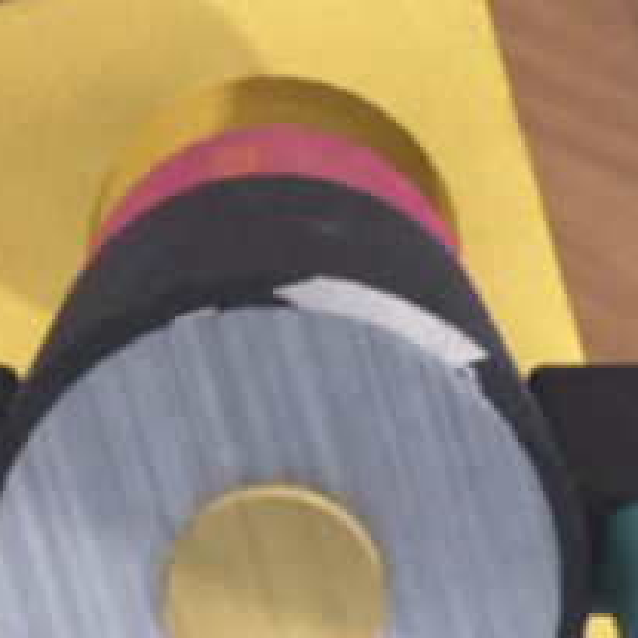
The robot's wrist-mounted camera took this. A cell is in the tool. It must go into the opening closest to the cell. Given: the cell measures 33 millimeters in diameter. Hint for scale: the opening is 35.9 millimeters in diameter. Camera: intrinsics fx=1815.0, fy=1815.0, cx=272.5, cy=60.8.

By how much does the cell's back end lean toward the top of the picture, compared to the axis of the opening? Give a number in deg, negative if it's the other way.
0
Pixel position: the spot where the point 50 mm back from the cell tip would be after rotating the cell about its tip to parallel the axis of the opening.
(266, 515)
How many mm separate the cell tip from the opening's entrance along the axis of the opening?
Hard to tell from nearly end-on: about 8 to 26 mm. A side view would settle it.
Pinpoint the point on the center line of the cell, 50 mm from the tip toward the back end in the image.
(272, 517)
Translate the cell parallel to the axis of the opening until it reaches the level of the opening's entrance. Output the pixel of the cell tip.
(274, 273)
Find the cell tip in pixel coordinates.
(272, 317)
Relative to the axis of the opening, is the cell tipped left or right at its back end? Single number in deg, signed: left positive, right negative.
0
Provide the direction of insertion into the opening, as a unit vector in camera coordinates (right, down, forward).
[0.01, -0.09, 1.00]
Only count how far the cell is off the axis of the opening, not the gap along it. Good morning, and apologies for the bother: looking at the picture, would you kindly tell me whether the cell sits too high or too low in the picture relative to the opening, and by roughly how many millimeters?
Too low, by 1.1 mm
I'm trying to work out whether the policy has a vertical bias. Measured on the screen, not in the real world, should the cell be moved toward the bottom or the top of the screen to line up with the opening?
Top
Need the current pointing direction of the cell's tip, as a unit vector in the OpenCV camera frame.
[0.00, -0.09, 1.00]
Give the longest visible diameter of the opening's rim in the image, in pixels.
376 px
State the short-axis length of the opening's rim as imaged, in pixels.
368 px
